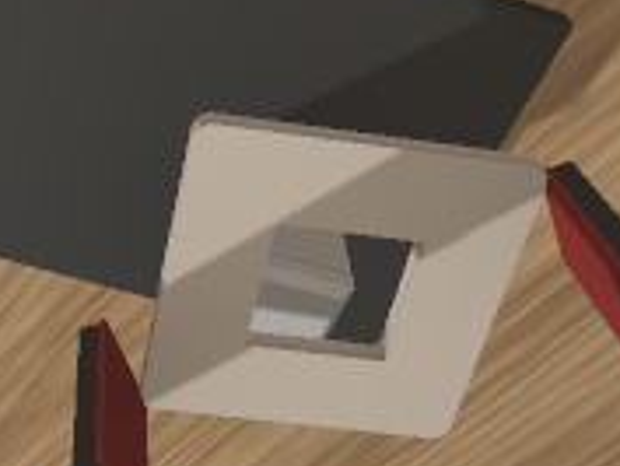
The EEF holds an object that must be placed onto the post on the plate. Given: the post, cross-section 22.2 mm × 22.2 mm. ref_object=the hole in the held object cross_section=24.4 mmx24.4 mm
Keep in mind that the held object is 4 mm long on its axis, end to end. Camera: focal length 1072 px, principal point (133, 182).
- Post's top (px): (275, 323)
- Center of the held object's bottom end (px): (328, 280)
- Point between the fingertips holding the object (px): (331, 289)
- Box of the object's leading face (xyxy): [137, 109, 543, 423]
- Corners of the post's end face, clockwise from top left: (248, 274), (341, 300), (302, 369), (212, 345)
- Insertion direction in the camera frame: [0.03, -0.56, 0.82]
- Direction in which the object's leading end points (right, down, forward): [-0.02, -0.49, 0.87]
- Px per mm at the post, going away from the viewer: 4.1
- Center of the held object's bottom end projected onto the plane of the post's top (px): (321, 246)
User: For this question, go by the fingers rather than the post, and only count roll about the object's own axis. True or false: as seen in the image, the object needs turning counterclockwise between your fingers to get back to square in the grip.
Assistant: True
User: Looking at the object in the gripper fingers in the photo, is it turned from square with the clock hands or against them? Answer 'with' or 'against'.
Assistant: with
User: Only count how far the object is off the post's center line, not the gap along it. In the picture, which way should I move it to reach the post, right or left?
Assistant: left
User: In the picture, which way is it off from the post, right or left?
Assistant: right
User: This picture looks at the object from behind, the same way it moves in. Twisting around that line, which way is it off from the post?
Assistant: Counterclockwise.
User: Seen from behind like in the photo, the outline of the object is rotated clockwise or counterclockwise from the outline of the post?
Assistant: counterclockwise
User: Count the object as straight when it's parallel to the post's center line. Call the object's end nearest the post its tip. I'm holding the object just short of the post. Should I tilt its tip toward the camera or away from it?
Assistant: Toward the camera.
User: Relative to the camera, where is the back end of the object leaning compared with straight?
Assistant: Toward the camera
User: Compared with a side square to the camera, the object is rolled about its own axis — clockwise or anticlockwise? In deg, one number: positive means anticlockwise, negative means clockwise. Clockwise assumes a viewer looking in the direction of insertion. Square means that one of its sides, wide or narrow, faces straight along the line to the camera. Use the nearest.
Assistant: -28
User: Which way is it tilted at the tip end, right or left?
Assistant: left
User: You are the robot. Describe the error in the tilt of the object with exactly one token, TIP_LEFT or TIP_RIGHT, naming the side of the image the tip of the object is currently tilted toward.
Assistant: TIP_LEFT
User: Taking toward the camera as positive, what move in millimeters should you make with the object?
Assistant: -16.3 mm
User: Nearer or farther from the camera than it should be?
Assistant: nearer
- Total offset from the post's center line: 19.2 mm
